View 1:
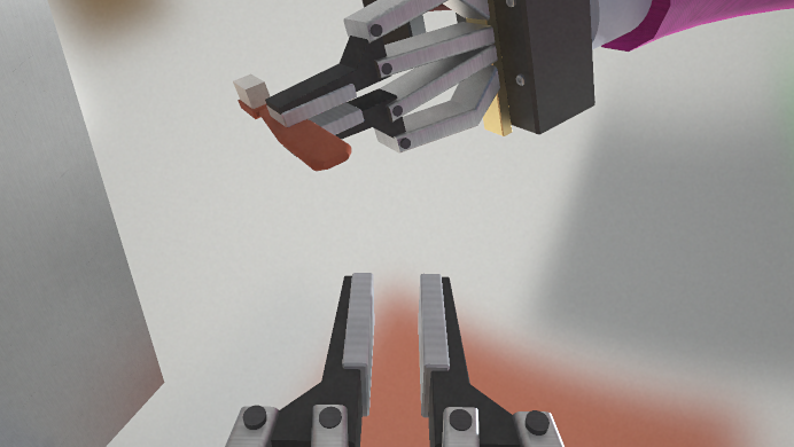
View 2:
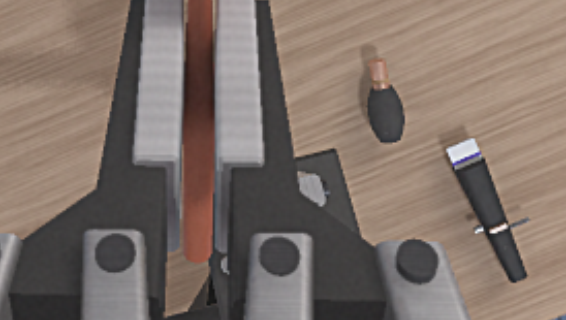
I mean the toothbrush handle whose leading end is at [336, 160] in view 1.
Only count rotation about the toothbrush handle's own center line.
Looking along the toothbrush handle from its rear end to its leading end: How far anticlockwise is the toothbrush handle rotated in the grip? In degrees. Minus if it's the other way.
0
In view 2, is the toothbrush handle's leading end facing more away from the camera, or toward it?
Away
